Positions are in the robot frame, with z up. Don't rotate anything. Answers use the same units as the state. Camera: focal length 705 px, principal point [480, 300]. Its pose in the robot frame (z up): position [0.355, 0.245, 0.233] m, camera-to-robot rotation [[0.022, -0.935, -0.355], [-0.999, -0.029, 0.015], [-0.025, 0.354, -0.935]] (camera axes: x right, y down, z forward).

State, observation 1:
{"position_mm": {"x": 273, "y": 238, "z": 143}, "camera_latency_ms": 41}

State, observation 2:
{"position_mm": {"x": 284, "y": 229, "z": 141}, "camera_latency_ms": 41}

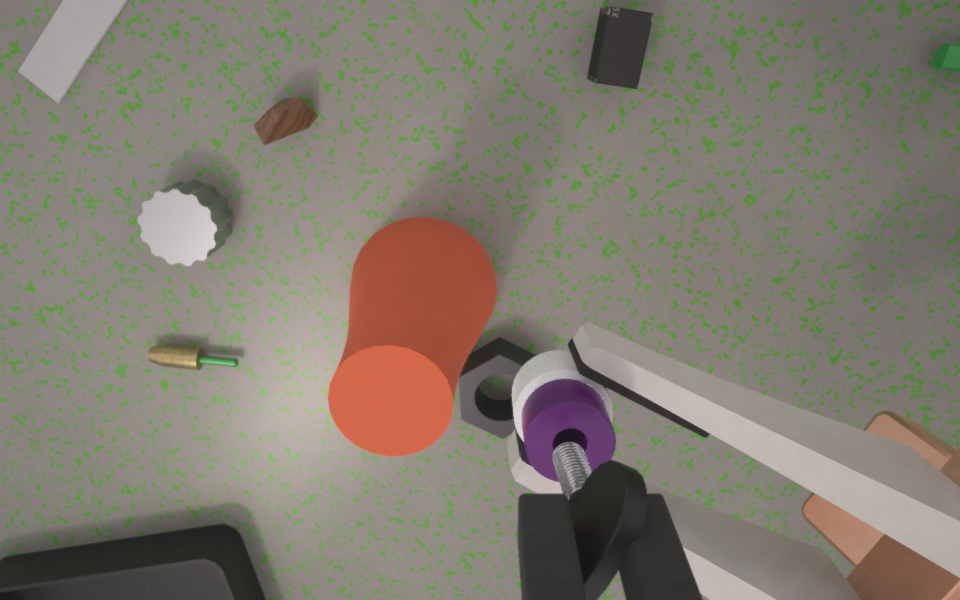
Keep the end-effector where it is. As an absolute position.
{"x": 284, "y": 229, "z": 141}
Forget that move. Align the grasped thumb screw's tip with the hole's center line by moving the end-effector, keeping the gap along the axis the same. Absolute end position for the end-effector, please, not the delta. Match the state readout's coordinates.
{"x": 282, "y": 228, "z": 141}
